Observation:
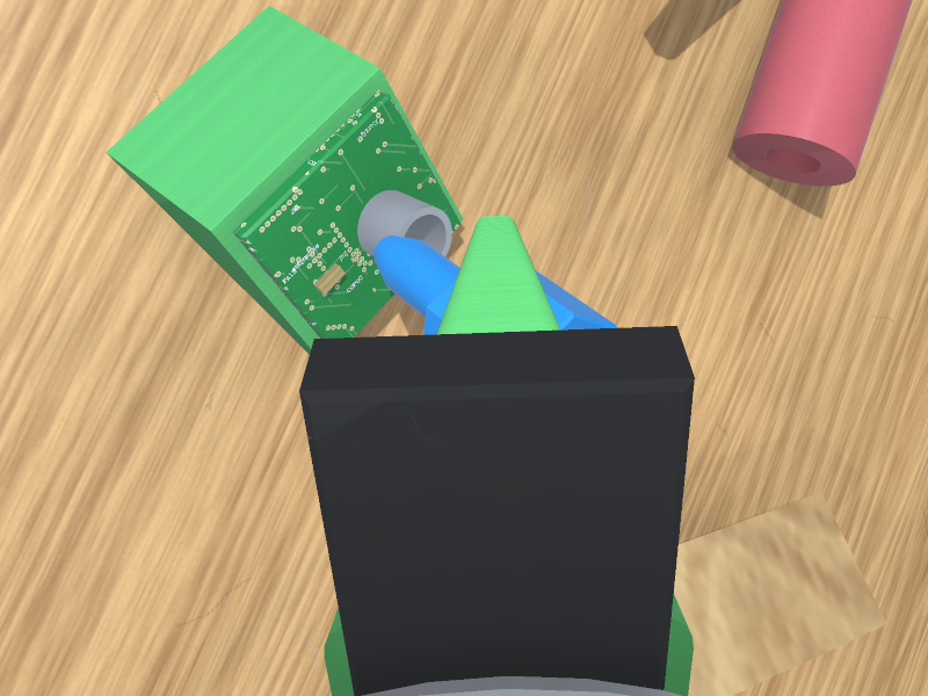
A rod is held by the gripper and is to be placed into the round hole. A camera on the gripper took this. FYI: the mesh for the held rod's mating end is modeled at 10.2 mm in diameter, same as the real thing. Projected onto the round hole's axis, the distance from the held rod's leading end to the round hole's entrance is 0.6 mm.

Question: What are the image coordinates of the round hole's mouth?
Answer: [424, 242]
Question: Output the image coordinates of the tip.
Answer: [387, 250]
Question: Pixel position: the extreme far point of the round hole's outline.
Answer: [442, 251]
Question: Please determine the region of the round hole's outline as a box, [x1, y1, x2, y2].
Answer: [402, 214, 446, 269]
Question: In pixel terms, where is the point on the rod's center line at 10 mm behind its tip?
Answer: [421, 276]
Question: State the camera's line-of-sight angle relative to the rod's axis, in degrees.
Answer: 47
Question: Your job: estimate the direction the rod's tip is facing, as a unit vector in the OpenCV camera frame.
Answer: [-0.63, -0.51, 0.58]
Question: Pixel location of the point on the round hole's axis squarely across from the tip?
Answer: [426, 243]
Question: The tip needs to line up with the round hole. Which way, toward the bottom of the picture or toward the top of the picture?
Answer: up
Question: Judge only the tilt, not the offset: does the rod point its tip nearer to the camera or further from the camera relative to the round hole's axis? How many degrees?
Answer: 4 degrees nearer
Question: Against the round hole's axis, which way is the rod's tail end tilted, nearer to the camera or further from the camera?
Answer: further
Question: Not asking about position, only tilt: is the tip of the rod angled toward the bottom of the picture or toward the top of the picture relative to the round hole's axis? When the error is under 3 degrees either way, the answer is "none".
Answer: up
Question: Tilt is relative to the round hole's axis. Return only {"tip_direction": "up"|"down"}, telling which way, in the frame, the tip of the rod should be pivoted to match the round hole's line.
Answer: {"tip_direction": "down"}
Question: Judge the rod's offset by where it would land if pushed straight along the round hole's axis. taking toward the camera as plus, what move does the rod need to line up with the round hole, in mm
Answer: -8.0 mm
